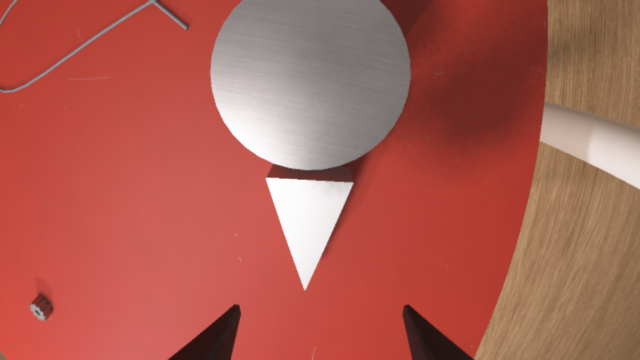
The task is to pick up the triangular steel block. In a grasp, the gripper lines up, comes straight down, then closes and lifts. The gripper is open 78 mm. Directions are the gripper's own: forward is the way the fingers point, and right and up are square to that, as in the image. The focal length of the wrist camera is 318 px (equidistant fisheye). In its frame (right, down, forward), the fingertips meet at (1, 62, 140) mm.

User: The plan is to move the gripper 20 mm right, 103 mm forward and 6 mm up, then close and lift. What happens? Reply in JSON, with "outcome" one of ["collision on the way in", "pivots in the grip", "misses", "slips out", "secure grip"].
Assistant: {"outcome": "collision on the way in"}

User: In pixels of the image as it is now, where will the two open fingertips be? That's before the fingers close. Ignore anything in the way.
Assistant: (295, 208) and (399, 207)

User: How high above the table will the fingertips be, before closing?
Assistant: 12 mm
